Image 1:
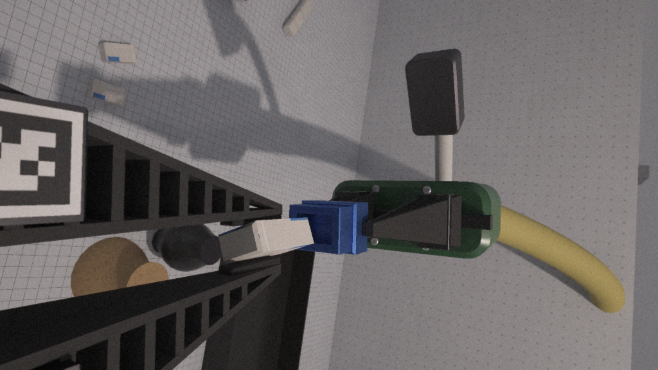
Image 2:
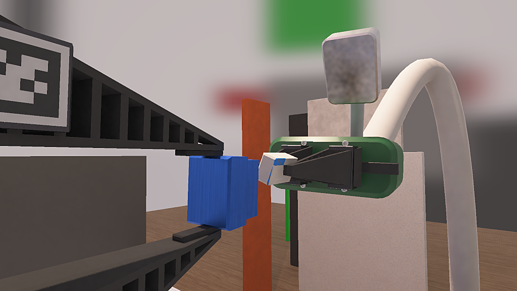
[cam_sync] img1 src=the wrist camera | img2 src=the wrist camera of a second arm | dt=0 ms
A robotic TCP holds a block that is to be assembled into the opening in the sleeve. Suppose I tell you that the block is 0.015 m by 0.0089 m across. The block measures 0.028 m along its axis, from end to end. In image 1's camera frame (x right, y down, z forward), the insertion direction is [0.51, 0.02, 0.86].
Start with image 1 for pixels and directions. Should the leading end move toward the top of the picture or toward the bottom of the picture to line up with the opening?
Up

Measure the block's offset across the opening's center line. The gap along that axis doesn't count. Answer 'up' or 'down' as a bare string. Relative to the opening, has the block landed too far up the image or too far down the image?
down

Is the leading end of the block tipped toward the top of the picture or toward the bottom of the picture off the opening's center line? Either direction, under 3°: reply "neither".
neither

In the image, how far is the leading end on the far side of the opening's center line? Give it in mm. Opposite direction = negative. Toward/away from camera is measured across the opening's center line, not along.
-6.6

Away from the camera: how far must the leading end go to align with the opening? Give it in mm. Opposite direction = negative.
+6.6

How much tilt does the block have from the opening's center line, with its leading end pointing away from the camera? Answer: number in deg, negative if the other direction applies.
0

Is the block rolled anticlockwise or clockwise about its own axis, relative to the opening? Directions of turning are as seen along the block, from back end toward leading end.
Anticlockwise

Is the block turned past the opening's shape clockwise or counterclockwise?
counterclockwise

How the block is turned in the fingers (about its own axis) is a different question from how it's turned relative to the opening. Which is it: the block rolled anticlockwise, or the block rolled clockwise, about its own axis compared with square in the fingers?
Anticlockwise
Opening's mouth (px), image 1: (312, 228)
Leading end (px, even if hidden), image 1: (294, 235)
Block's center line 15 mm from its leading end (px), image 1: (266, 239)
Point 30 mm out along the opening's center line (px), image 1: (264, 235)
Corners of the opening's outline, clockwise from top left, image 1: (295, 213), (332, 215), (331, 245), (294, 240)
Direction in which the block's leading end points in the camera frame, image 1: [0.51, 0.04, 0.86]
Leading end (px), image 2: (265, 168)
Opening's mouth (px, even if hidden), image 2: (241, 185)
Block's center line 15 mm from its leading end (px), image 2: (278, 167)
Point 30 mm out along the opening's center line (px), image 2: (271, 180)
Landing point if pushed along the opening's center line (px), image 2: (241, 170)
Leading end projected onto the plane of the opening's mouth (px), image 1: (327, 230)
